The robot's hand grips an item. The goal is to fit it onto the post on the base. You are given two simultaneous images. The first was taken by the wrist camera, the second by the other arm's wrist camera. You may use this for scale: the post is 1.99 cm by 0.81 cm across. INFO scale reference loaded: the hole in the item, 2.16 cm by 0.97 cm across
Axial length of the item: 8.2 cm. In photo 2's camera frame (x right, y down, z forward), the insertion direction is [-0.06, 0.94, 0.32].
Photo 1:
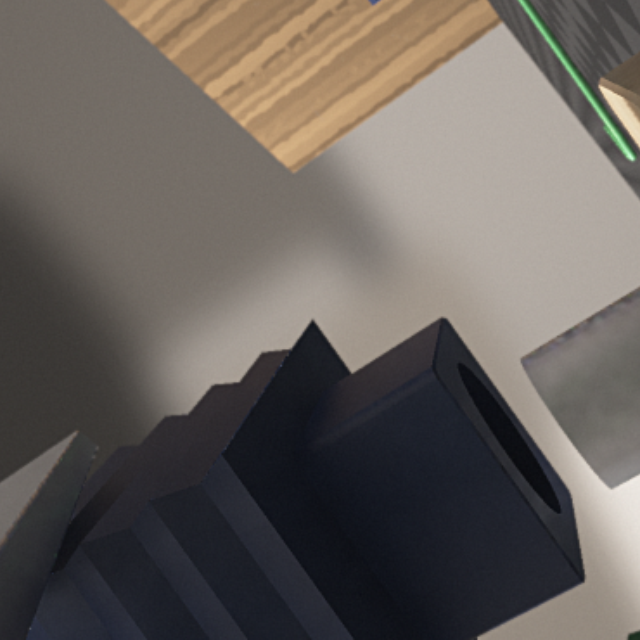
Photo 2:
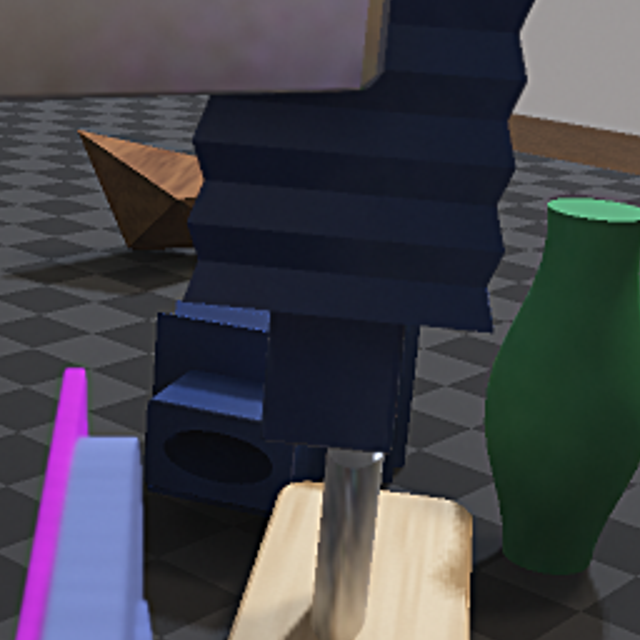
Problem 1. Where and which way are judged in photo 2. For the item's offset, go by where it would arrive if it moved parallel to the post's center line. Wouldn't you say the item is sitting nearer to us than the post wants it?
Yes
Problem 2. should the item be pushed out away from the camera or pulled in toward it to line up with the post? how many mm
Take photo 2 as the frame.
pushed out away from the camera, 4 mm
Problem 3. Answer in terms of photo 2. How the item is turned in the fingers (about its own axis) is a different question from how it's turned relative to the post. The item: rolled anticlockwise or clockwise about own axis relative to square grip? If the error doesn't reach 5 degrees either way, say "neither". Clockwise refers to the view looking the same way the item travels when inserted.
Anticlockwise
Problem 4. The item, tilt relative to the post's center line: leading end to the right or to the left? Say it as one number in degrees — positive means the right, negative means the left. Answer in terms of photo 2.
0
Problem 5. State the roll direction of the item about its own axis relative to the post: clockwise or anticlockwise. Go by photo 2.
Anticlockwise
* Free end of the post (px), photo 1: (566, 423)
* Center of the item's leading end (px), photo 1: (509, 436)
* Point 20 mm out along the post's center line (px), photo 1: (434, 498)
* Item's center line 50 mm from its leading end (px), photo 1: (198, 615)
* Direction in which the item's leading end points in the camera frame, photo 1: [0.80, -0.57, -0.21]
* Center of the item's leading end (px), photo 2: (331, 410)
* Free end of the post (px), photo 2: (356, 442)
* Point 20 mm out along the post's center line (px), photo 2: (370, 309)
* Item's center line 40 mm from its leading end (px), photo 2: (359, 126)
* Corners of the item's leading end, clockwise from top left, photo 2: (279, 371), (395, 384), (391, 455), (258, 441)
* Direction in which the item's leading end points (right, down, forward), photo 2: [-0.06, 0.94, 0.32]
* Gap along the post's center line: 6 mm
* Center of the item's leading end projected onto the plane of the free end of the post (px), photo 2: (327, 449)
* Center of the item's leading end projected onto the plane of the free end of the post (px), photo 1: (550, 413)
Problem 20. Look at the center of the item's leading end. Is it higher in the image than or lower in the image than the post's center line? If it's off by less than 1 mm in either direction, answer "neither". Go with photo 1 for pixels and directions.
Higher
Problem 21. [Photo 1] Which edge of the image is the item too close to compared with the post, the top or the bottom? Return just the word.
top
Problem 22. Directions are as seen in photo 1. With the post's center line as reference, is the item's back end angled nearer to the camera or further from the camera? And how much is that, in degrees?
0 degrees
